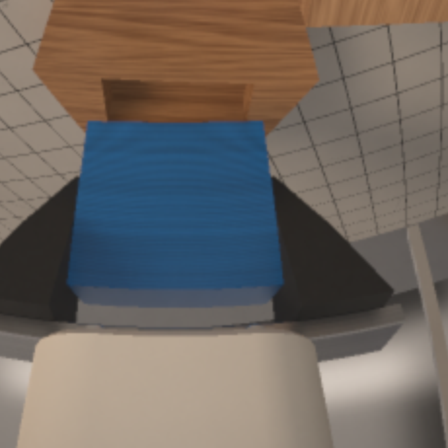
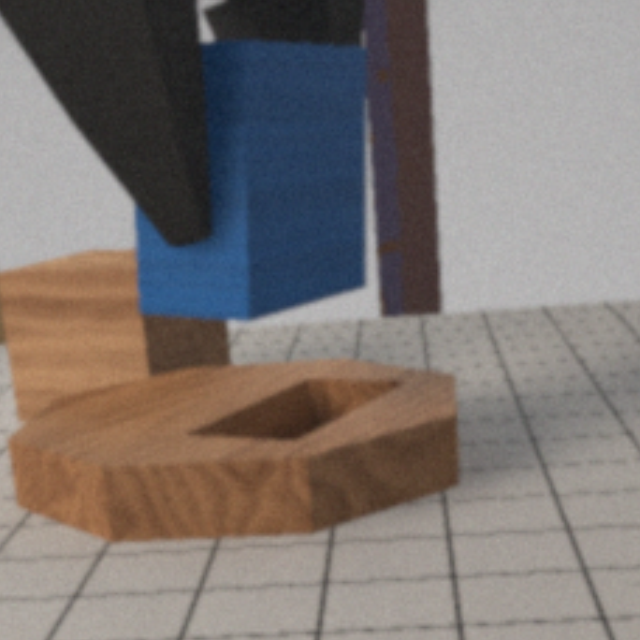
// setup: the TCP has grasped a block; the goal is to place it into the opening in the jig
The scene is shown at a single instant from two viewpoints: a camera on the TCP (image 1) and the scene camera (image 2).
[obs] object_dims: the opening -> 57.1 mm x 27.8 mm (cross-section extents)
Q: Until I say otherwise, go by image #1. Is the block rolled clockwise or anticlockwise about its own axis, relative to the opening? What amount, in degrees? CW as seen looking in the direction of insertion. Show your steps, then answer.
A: Across its leading end, its midline runs from (93, 142) to (257, 142)
Matched to the opening, that would run from (93, 141) to (257, 142)
So it's rolled about 1° anticlockwise
Answer: 1° anticlockwise
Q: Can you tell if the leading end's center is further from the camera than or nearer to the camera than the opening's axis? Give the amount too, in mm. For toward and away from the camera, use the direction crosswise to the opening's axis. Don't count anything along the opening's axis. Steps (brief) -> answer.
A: Image #1: leading end at (175, 143), opening at (177, 105)
Image #2: leading end at (258, 299), opening at (302, 406)
Let g be the gap along the axis, d the offset away from image #1's camera, and s the offset to the right in image #1
s ≈ 0.0 mm
In image #1 it looks 13.3 mm out along the axis: 0.78 g + 0.63 d = 13.3
In image #2 it looks 25.0 mm out along the axis: 0.98 g - 0.11 d + 0.19 s = 25.0
Solving: g = 24.5 mm, d = -9.2 mm
Answer: 9.2 mm nearer
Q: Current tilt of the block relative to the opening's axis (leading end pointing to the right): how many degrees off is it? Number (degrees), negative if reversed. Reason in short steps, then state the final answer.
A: Leading end at (175, 143)
50 mm back along its center line: (175, 285)
If it were straight, that would be at (169, 283)
The difference has a component of 6.2 px to the right
At about 3.54 px/mm, that's 6.2 / 3.54 = 1.8 mm
Its rear end leans asin(1.8 / 50) = 2° that way, so its leading end points to the left
Answer: -2
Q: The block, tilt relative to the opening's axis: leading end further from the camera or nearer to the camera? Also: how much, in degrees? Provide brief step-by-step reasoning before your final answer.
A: Leading end at (175, 143)
50 mm back along its center line: (175, 285)
If it were straight, that would be at (169, 283)
The difference has a component of 3.0 px further from the camera
At about 0.97 px/mm, that's 3.0 / 0.97 = 3.1 mm
Its rear end leans asin(3.1 / 50) = 4° that way, so its leading end points nearer to the camera
Answer: 4° nearer
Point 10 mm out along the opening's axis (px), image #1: (176, 125)
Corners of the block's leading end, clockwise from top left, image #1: (87, 120), (263, 120), (252, 160), (98, 160)
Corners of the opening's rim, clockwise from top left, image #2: (184, 434), (308, 378), (408, 381), (295, 441)
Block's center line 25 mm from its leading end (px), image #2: (256, 186)
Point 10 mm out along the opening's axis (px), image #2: (299, 363)
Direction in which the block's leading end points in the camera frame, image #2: [0.01, 0.95, 0.31]
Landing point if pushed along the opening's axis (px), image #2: (268, 405)
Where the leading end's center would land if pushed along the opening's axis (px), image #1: (177, 90)
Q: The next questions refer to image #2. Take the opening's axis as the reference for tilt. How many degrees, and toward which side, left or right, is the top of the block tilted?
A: 4 degrees, right
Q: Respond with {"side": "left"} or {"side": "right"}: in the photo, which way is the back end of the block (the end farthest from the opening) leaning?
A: {"side": "right"}
